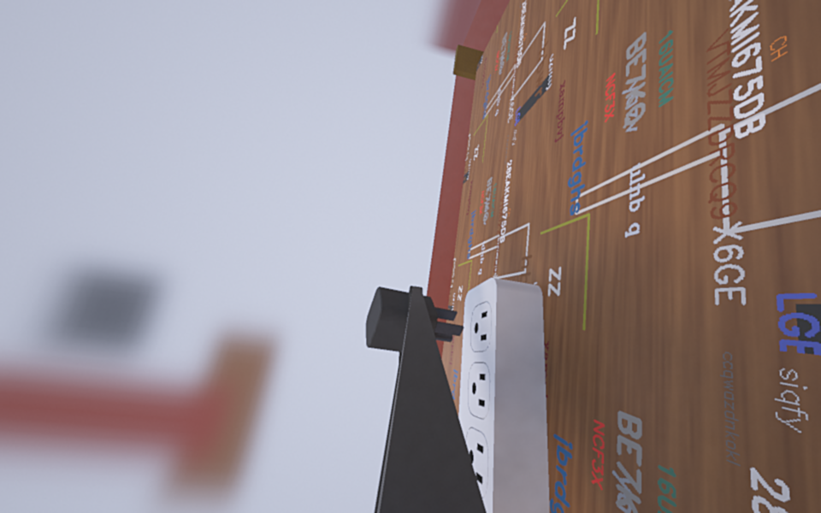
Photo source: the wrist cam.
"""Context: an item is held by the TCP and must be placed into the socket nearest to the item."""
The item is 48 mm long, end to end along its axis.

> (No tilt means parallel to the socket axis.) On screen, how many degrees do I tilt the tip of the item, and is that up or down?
2°, up

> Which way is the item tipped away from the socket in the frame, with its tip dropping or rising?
dropping

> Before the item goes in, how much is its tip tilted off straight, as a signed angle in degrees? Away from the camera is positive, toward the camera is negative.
+9°

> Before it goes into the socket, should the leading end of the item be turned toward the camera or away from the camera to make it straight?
toward

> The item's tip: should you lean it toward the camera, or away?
toward

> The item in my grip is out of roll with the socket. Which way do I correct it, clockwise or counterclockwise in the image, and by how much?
Clockwise, by 44°.

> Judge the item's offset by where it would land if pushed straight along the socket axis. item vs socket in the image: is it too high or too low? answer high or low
low

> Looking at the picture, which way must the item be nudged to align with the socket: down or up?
Up
